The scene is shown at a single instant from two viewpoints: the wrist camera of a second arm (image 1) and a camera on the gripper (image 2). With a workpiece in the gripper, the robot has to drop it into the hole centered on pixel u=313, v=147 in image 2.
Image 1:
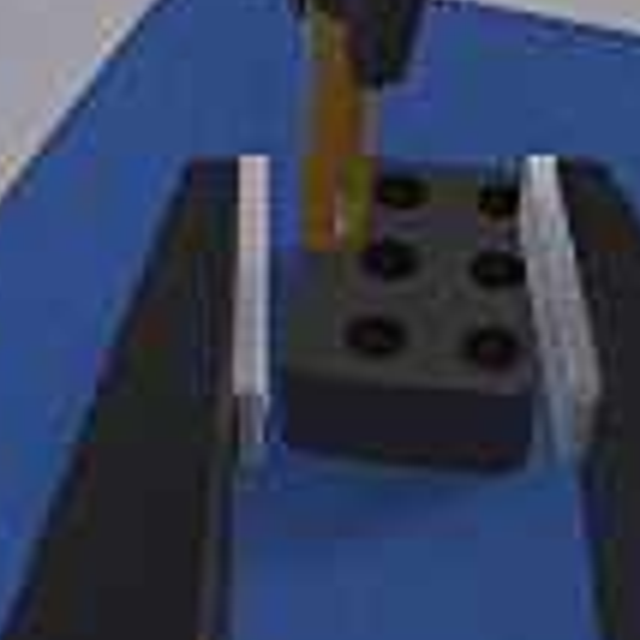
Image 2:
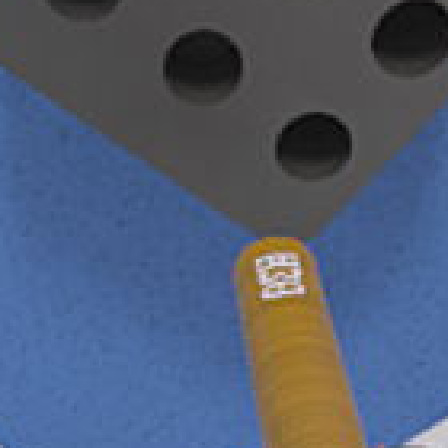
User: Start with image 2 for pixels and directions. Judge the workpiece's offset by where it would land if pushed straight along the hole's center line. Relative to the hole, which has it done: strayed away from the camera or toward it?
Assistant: away

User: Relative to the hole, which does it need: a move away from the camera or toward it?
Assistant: toward

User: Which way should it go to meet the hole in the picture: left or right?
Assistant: Right

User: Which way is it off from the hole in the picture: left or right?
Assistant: Left

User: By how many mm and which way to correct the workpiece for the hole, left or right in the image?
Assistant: 10.0 mm right

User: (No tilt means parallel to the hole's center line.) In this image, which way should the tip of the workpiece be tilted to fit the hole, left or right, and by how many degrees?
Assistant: Right, 5 degrees

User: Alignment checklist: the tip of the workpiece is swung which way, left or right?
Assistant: left
